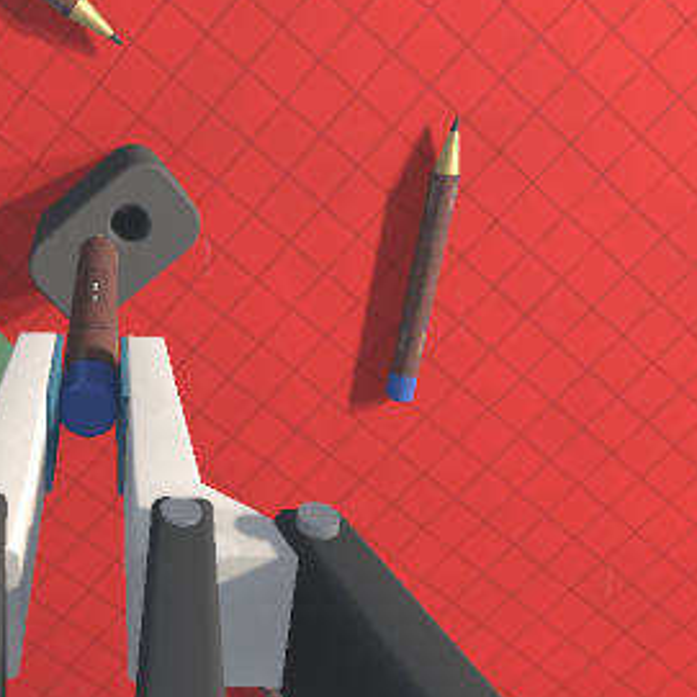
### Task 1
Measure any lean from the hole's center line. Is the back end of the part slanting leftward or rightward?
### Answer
It slants leftward.
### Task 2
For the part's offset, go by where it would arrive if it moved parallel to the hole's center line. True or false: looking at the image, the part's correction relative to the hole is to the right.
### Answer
True
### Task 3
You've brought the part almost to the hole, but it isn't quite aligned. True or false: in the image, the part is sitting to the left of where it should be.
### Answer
True
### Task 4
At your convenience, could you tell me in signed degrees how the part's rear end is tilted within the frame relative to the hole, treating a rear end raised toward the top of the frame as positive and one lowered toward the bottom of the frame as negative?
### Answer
-2°
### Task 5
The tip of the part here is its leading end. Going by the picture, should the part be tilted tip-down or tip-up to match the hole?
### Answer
tip-down
